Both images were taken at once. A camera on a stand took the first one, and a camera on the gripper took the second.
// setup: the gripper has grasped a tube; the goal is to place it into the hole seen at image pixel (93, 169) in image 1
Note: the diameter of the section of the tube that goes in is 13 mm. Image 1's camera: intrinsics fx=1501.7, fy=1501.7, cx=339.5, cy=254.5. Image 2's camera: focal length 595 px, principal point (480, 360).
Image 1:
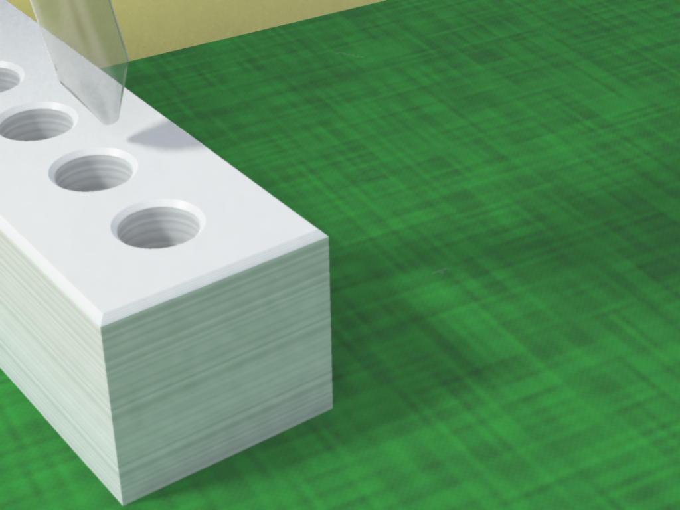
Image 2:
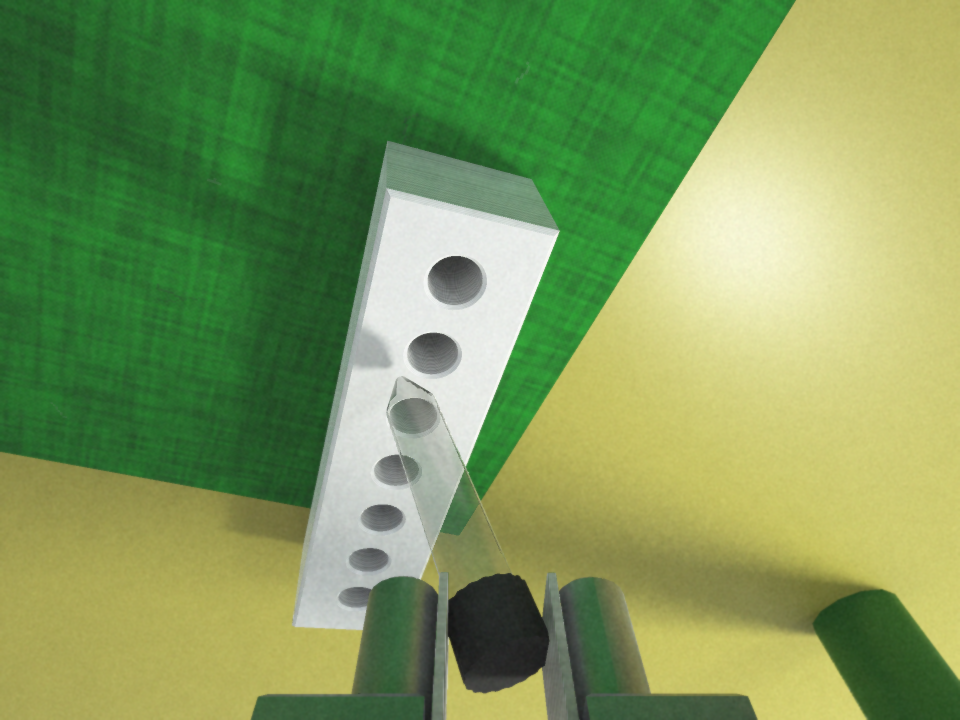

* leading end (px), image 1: (110, 119)
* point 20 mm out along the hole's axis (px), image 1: (80, 66)
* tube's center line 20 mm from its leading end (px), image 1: (79, 26)
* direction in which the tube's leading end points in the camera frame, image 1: [0.16, 0.73, 0.66]
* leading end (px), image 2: (401, 381)
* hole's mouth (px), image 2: (432, 355)
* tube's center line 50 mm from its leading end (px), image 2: (457, 529)
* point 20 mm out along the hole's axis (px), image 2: (437, 404)
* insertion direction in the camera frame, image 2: [-0.12, -0.59, 0.80]
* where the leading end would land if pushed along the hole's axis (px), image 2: (400, 369)
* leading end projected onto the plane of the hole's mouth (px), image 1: (112, 143)

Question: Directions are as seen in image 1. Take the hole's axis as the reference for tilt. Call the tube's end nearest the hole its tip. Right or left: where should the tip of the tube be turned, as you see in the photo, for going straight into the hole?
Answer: left

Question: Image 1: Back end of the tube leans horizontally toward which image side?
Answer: Left

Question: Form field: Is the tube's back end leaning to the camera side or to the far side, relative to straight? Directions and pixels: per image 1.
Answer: The back end leans 7.7° to the camera side.

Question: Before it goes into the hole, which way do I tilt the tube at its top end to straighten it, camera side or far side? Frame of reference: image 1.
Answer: Far side

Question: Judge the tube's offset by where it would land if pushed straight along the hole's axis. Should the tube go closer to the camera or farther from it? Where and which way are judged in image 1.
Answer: Closer
